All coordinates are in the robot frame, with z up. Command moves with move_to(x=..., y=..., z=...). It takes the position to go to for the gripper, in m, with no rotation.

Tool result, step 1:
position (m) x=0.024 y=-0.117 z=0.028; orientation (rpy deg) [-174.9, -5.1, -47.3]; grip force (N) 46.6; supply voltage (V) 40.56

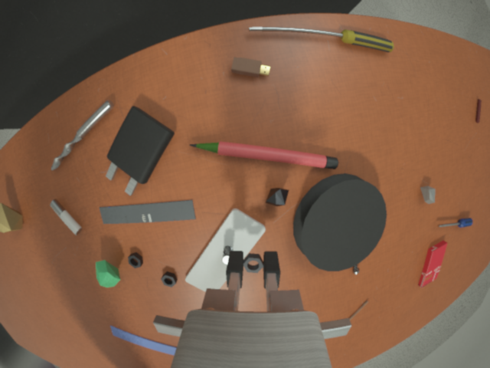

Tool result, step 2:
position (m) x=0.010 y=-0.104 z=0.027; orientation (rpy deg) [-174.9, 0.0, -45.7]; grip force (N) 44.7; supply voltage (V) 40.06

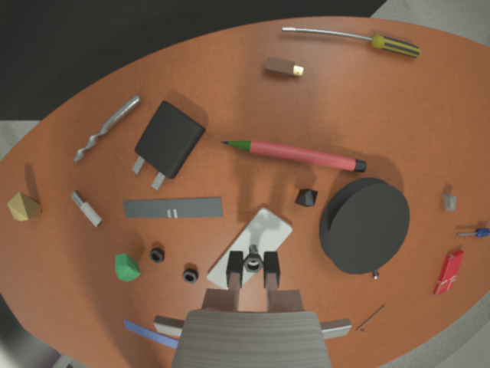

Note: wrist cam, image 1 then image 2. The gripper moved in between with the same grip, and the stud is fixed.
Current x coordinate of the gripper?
0.010
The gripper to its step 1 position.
move_to(x=0.024, y=-0.117, z=0.028)
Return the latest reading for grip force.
44.7 N
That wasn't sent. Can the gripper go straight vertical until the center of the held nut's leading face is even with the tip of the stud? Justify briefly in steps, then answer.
Now at x=0.010 y=-0.104 z=0.027
Move by x=0.000 y=0.000 z=-0.002
x: 0.010 + 0.000 = 0.010
y: -0.104 + 0.000 = -0.104
z: 0.027 - 0.002 = 0.025
Answer: move_to(x=0.010, y=-0.104, z=0.025)
